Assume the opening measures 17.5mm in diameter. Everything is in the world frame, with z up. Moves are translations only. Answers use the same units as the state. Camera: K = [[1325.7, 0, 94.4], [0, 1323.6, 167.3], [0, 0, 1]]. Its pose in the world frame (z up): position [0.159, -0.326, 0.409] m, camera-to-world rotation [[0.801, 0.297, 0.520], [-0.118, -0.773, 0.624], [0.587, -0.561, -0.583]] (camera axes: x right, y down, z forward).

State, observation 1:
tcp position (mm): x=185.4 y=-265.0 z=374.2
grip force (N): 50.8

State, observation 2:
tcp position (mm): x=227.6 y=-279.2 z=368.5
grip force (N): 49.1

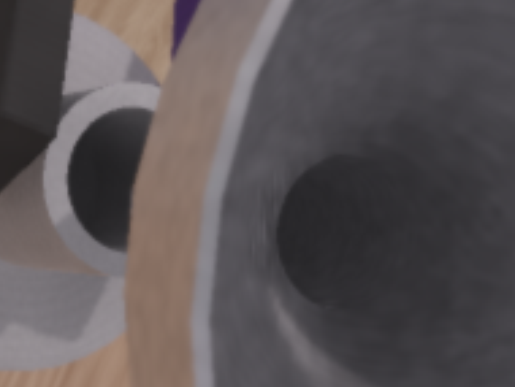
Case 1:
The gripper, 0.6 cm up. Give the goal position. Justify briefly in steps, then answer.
Now at x=227.6 y=-279.2 z=368.5
Move by x=0.0 y=0.0 z=6.0
x: 227.6 + 0.0 = 227.6
y: -279.2 + 0.0 = -279.2
z: 368.5 + 6.0 = 374.5
Answer: x=227.6 y=-279.2 z=374.5

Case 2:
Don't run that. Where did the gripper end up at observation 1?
x=185.4 y=-265.0 z=374.2

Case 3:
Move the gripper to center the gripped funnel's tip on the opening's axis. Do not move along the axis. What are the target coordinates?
x=224.7 y=-277.2 z=369.4
